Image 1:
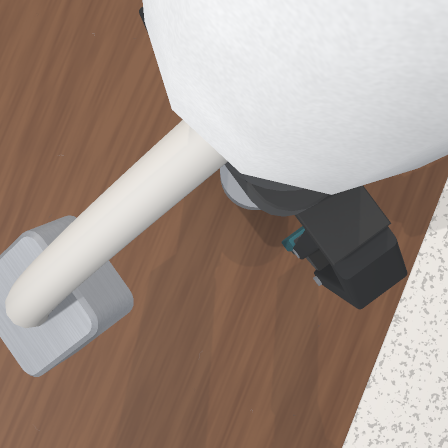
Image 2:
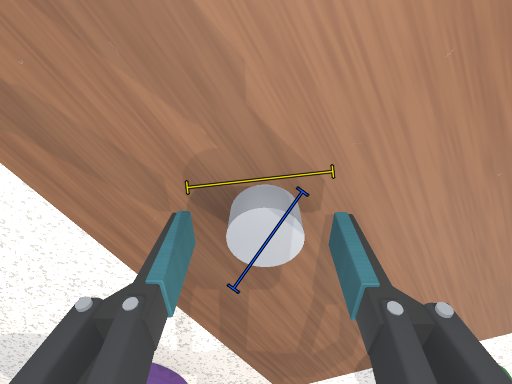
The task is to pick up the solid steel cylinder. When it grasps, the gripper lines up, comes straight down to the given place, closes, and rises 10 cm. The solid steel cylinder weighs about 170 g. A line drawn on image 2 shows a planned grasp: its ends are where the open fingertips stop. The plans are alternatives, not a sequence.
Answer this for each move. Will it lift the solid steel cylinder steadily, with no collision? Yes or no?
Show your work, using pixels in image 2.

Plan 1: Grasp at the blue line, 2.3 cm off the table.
Open fingertips: (233, 288) and (302, 191)
Way in: clear.
Between the pads: nothing. They close 0.3 cm short of it.
Answer: No

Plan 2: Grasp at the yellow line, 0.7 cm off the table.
Open fingertips: (187, 187) and (332, 171)
Way in: clear.
The fingers overlap it by 1.3 cm from their tips.
They only catch its edge, so the first finger pushes it aside.
Answer: No
